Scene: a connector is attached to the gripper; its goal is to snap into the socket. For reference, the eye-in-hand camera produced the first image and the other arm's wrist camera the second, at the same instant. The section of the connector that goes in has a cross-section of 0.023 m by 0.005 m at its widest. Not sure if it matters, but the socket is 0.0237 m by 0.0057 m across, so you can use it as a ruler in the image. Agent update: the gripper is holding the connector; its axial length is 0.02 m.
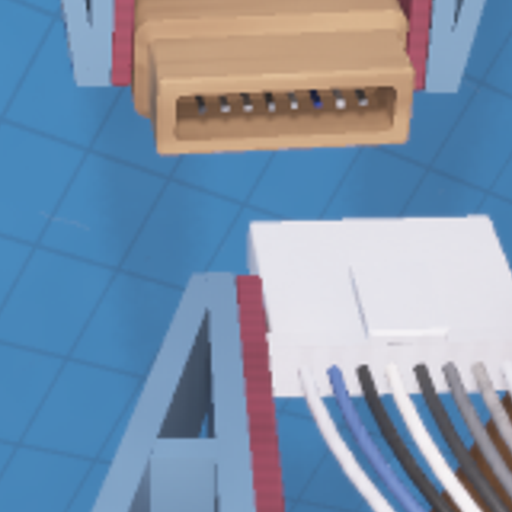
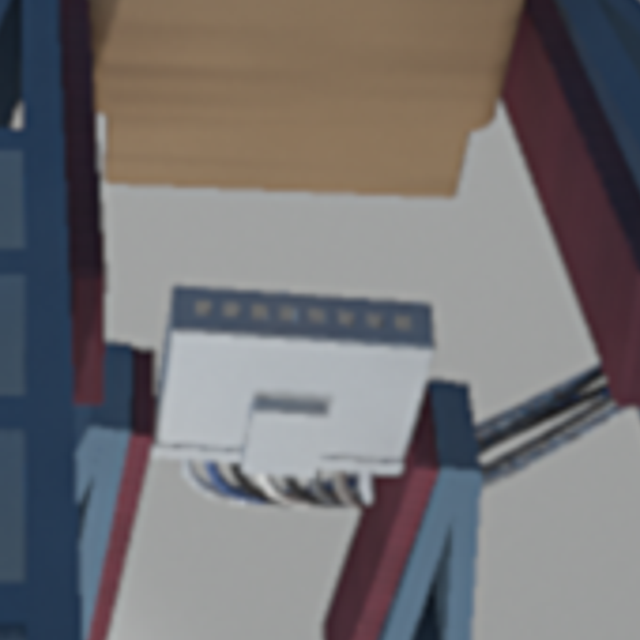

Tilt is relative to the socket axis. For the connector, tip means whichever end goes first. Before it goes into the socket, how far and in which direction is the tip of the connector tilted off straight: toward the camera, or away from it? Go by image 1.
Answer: 2° away from the camera

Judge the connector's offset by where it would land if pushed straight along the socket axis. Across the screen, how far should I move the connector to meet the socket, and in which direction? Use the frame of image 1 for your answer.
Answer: 4 mm to the left

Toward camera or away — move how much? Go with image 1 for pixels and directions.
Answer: 1 mm toward the camera.

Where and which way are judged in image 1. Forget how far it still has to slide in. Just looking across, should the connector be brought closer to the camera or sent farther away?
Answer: closer

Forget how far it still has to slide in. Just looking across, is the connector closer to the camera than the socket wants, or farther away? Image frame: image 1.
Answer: farther away

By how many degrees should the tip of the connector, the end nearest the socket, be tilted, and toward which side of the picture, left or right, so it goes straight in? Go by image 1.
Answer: 2° to the left

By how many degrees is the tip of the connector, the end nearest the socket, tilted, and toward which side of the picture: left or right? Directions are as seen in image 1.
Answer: 2° to the right
